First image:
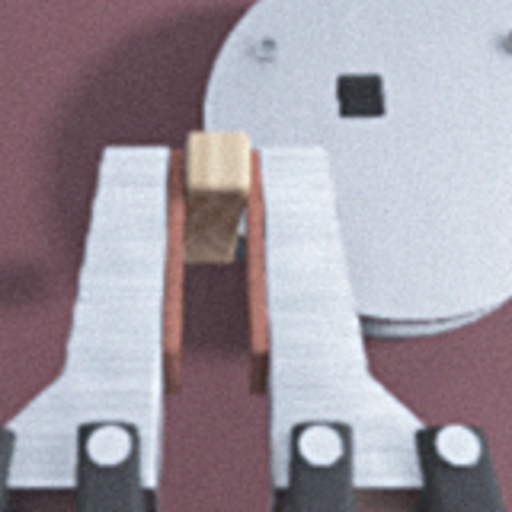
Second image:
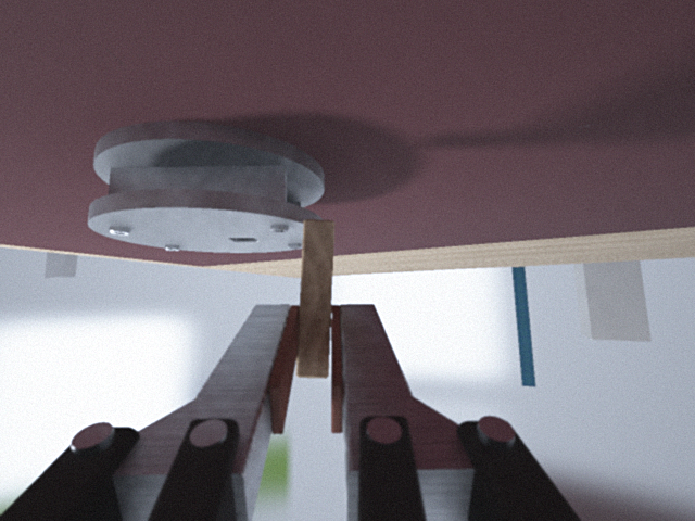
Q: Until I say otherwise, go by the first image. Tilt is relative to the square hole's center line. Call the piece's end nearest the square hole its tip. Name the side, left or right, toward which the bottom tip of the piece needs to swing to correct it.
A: right
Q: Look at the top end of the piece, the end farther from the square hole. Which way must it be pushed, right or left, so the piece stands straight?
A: Left
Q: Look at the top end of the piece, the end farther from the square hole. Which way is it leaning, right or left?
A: Right
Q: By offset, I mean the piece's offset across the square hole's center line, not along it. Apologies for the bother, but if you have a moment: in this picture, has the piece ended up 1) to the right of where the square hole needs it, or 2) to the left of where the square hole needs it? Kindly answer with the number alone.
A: 2
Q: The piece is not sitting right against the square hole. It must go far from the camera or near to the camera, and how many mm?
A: Far from the camera, by 32.9 mm.
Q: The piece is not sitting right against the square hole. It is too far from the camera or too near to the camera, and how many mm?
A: Too near to the camera, by 32.9 mm.
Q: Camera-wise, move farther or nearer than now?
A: Farther
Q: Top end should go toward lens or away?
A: toward
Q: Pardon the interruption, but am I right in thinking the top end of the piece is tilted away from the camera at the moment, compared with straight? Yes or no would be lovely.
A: Yes
